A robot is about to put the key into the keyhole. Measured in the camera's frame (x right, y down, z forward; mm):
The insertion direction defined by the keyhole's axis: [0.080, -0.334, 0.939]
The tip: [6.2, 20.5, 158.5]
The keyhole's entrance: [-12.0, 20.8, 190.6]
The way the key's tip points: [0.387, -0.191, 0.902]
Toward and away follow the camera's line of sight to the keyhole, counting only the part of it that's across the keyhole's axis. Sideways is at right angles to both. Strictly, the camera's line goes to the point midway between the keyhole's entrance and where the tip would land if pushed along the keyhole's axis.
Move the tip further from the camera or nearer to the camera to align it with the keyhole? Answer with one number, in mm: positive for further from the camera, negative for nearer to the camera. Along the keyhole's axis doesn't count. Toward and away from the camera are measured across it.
15
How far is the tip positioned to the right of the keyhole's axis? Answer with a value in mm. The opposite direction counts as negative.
18
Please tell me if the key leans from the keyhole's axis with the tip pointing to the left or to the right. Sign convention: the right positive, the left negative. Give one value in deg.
19
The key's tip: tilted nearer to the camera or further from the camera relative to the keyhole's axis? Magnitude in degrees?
further, 4°
